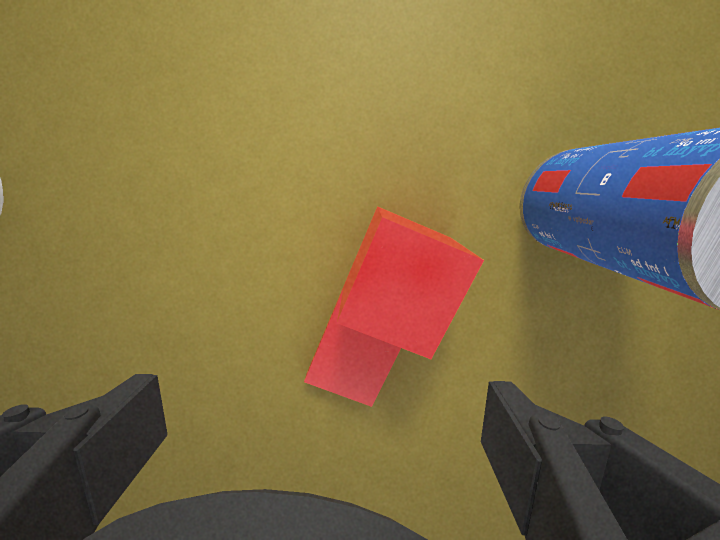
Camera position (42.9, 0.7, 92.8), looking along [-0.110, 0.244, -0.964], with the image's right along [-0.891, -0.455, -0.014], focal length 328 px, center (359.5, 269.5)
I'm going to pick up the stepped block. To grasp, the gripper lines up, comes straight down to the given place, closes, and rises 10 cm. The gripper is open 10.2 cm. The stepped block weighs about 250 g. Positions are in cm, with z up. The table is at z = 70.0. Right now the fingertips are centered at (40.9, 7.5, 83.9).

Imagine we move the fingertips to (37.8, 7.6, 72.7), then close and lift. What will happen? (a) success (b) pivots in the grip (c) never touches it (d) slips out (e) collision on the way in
a

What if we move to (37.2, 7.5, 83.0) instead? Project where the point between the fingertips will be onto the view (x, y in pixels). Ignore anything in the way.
(418, 431)

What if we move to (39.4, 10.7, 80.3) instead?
(331, 419)

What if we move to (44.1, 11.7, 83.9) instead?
(184, 463)

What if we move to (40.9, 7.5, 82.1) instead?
(329, 374)

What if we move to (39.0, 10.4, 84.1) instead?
(335, 499)

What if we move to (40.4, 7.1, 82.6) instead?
(345, 378)
